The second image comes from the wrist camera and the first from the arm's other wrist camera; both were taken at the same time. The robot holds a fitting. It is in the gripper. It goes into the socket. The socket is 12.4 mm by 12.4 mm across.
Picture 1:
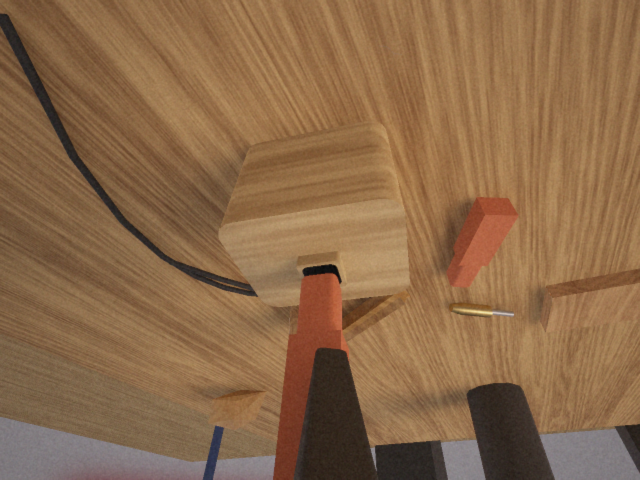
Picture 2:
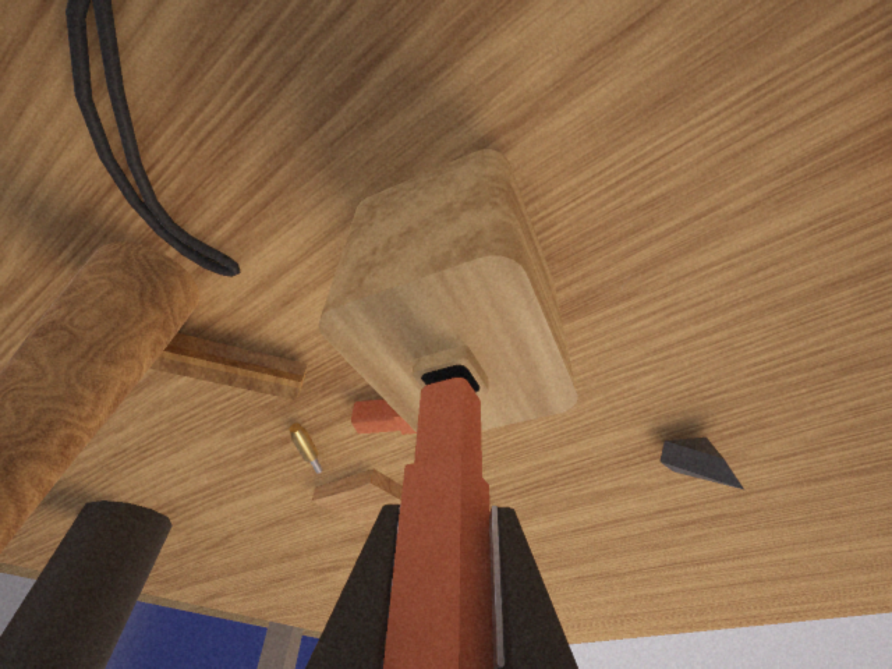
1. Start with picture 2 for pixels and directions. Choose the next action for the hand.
It's lined up and straight, so guide it straight in.
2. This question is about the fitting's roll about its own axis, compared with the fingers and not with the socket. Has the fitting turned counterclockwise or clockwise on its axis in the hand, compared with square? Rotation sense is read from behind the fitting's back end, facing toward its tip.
counterclockwise
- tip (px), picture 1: [322, 284]
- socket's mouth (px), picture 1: [322, 276]
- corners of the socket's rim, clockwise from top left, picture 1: [300, 267], [336, 263], [343, 284], [309, 288]
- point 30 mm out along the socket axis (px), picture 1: [319, 361]
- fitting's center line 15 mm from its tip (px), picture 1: [320, 324]
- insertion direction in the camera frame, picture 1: [0.01, -0.72, 0.69]
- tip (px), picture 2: [451, 394]
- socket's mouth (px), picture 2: [451, 383]
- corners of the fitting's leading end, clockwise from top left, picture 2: [419, 387], [463, 375], [481, 402], [440, 412]
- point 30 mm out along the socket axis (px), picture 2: [447, 502]
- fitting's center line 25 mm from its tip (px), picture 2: [447, 495]
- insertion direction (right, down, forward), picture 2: [0.01, -0.72, 0.69]
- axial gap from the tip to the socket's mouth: 3.6 mm
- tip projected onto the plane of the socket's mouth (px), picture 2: [451, 383]
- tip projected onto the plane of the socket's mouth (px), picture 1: [322, 276]
